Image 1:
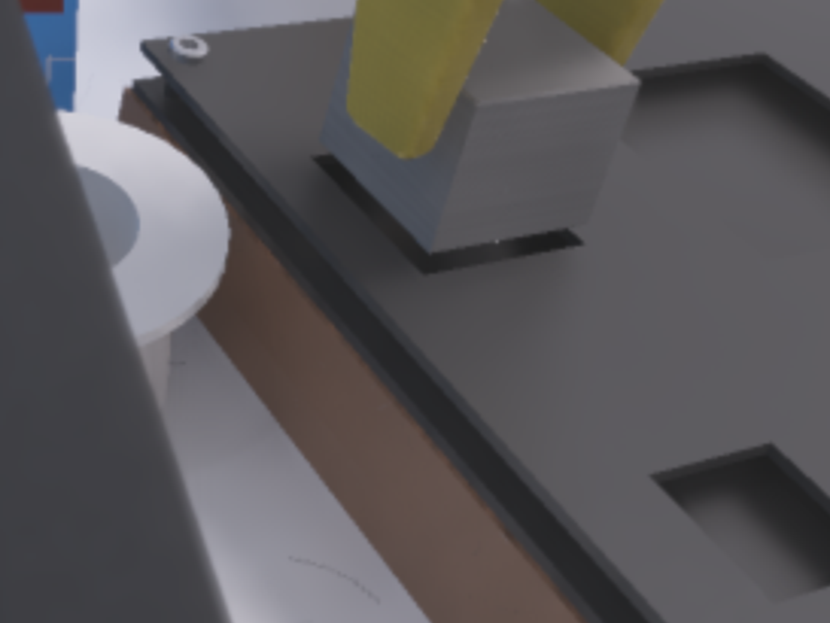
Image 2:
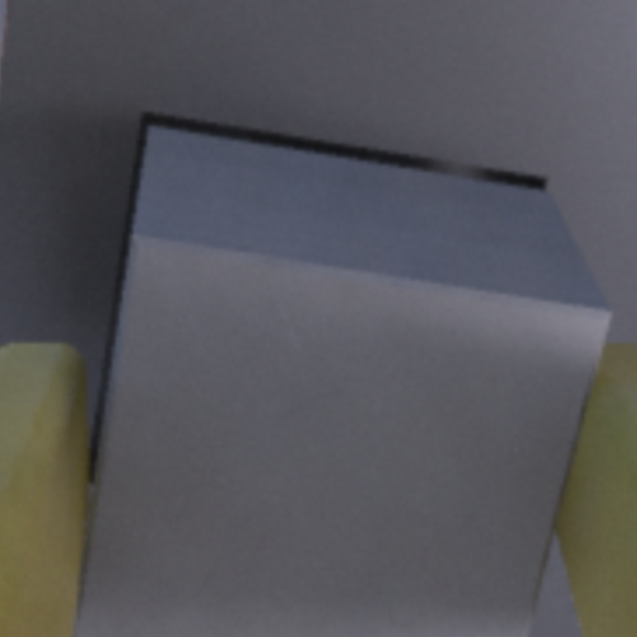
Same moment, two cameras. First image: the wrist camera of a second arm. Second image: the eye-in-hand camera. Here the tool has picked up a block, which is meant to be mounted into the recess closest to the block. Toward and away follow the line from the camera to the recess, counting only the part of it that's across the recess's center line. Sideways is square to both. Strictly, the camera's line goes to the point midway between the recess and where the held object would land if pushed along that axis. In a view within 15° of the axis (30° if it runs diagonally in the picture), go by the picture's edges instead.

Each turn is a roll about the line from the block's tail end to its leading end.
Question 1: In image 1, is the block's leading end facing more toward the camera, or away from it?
Away
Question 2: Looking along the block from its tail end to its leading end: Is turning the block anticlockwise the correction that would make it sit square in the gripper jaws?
Yes
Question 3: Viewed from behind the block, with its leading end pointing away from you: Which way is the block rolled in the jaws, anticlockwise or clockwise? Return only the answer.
Clockwise
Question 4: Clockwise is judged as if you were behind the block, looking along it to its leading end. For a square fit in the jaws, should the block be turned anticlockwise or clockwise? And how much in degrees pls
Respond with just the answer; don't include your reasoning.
Anticlockwise, 10°
